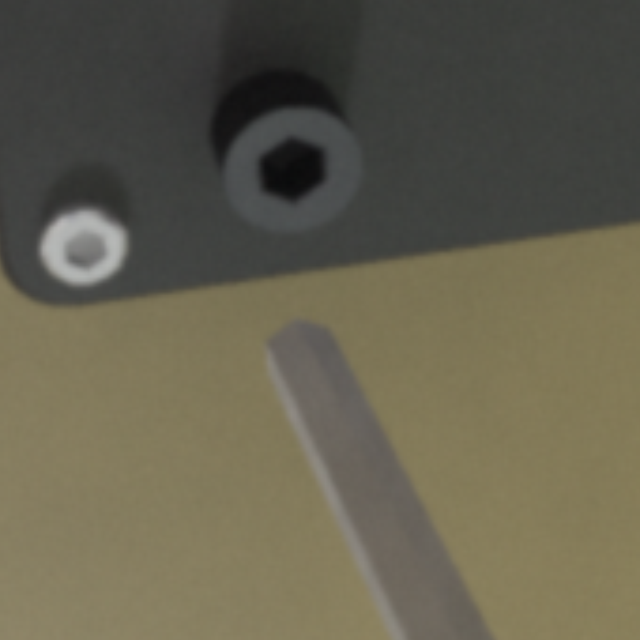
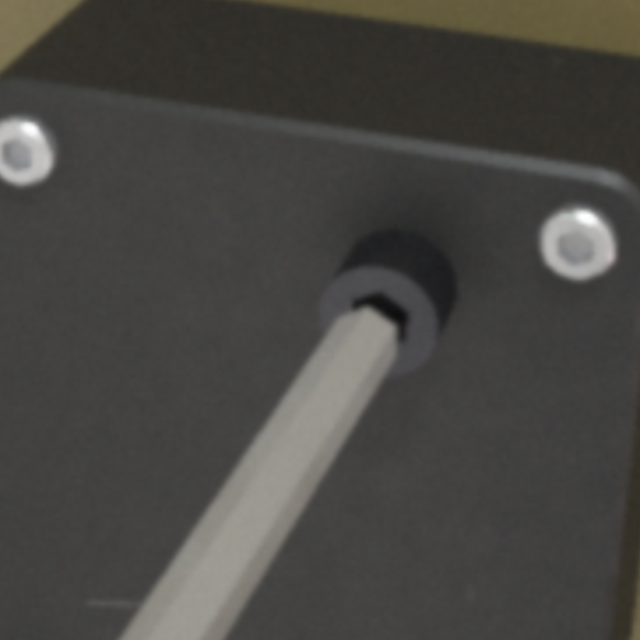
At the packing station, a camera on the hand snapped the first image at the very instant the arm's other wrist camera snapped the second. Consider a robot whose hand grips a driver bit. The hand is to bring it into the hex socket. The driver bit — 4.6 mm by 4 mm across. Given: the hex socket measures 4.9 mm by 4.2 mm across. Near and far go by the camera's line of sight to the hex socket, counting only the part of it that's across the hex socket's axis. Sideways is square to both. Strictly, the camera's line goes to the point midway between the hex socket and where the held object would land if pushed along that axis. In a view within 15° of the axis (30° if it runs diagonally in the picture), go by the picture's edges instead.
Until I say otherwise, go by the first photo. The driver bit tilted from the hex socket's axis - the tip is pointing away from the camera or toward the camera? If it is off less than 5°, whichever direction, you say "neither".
neither
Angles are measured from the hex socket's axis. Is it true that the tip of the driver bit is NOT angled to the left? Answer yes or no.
no
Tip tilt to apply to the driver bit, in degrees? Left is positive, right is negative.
-3°
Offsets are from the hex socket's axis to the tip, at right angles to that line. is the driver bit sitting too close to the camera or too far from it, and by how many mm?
too far from the camera, 5 mm
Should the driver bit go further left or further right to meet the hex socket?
right
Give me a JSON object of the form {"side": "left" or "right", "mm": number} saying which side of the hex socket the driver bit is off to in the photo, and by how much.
{"side": "left", "mm": 4}
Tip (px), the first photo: [298, 348]
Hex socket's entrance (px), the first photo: [293, 170]
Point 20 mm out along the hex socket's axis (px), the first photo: [354, 319]
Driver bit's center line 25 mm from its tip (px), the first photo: [407, 569]
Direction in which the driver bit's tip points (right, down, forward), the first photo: [-0.42, -0.36, 0.84]
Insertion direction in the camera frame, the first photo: [-0.37, -0.39, 0.85]
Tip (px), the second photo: [368, 334]
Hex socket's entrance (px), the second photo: [378, 322]
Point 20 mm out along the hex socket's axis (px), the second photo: [300, 463]
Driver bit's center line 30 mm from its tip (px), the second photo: [199, 597]
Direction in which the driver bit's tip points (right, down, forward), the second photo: [0.34, -0.37, 0.86]
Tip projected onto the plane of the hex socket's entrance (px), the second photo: [412, 255]
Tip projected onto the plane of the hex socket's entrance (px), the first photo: [264, 255]
